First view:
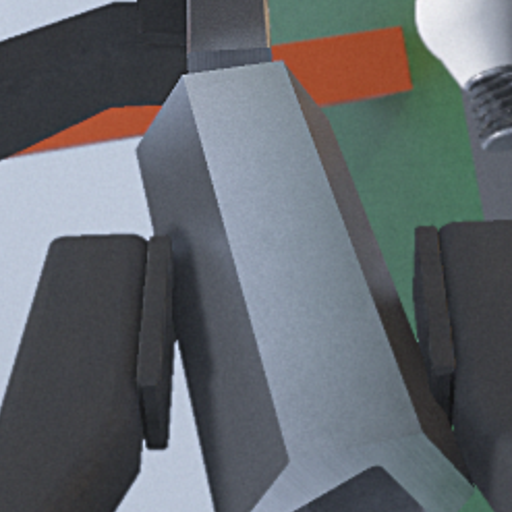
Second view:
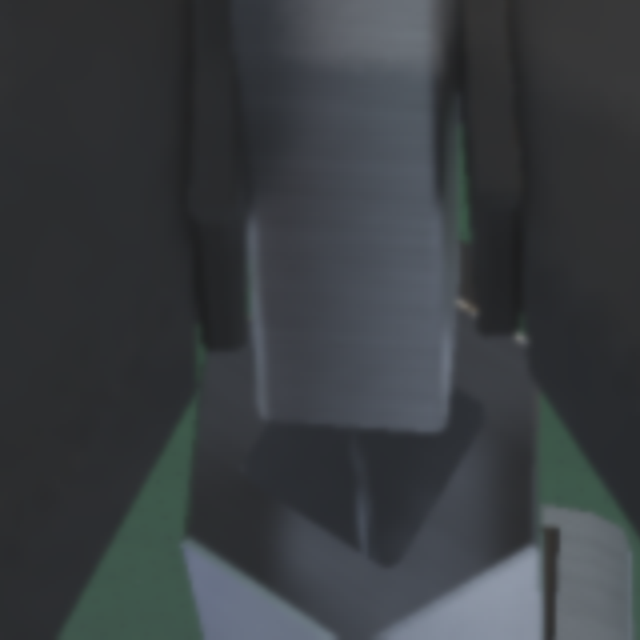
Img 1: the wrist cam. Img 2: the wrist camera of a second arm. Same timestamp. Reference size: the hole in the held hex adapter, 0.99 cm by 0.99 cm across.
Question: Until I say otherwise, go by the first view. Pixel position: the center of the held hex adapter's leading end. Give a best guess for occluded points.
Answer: (232, 131)
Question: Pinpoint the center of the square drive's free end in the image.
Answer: (231, 81)
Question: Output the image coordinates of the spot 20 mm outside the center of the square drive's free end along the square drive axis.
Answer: (235, 213)
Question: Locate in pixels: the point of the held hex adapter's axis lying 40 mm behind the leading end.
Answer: (329, 444)
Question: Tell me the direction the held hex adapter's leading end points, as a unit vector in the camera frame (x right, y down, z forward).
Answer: [-0.26, -0.53, 0.81]
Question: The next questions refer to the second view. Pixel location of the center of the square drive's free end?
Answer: (361, 342)
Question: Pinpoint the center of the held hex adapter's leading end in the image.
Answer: (365, 440)
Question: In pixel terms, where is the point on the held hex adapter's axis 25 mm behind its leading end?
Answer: (387, 625)
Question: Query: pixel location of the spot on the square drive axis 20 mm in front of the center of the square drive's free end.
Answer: (369, 571)
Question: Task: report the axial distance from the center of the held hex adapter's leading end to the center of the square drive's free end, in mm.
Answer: 8.2 mm
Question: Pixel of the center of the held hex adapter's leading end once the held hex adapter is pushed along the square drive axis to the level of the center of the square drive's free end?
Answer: (361, 342)
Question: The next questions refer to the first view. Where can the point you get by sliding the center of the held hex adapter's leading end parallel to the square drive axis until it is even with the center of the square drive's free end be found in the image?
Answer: (231, 81)
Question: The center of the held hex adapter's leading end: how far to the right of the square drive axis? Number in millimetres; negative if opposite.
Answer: 0.0
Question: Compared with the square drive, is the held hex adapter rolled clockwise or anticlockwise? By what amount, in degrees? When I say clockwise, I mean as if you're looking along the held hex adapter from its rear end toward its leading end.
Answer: anticlockwise, 27°
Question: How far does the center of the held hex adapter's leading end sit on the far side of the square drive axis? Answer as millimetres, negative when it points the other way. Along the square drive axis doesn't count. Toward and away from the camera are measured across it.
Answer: 0.0
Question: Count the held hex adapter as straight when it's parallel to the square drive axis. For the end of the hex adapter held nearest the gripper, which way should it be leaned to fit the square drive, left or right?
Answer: left
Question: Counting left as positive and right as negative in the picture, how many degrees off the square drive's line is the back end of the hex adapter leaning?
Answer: -11°
